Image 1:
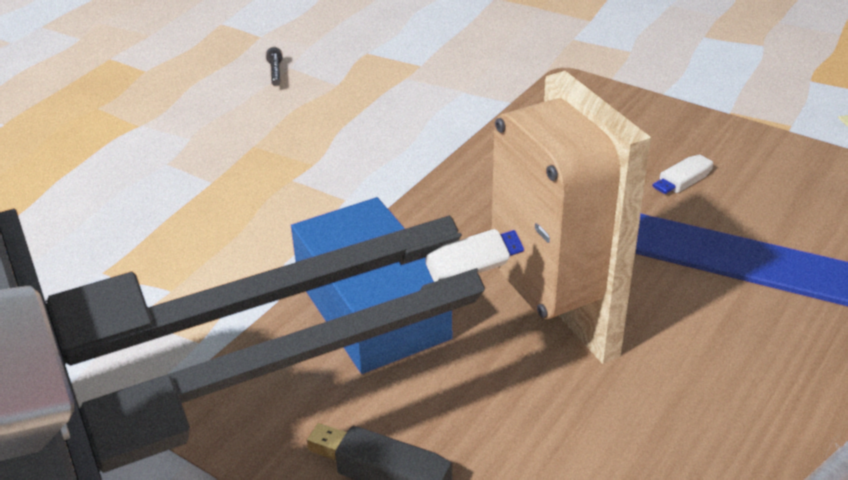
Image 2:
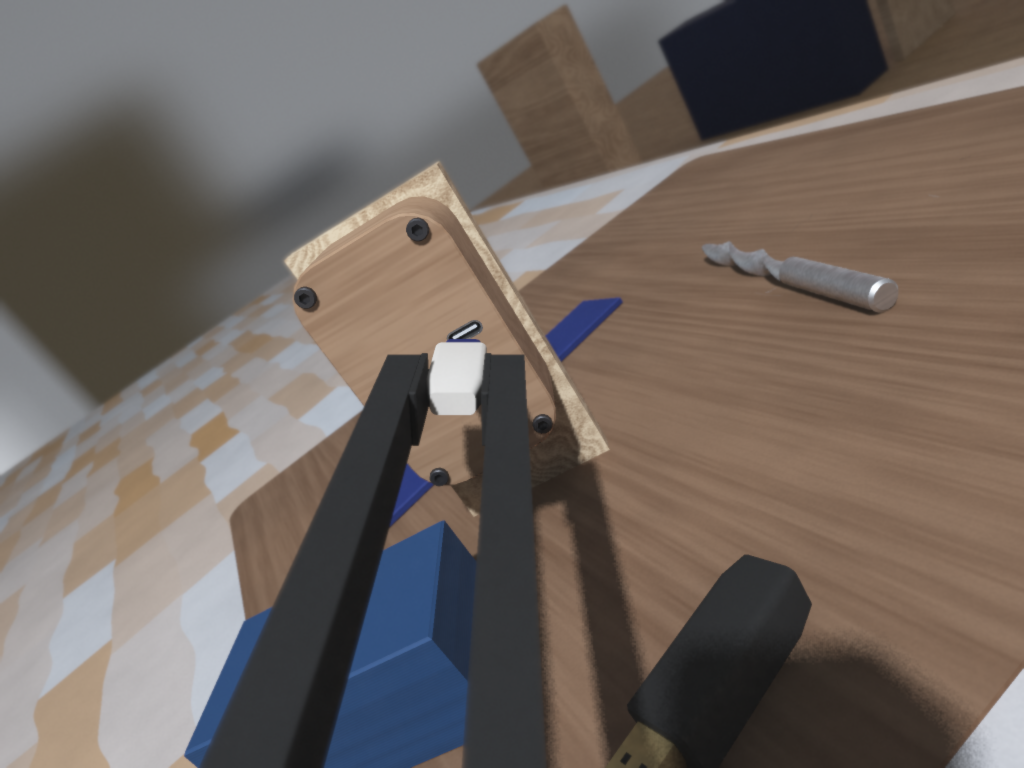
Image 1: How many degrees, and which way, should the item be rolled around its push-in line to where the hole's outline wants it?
30.3° counterclockwise.

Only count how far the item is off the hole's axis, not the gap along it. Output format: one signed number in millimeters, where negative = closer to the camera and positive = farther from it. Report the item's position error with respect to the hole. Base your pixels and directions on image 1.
-0.9

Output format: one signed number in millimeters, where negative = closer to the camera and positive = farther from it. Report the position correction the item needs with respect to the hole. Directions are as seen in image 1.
0.9
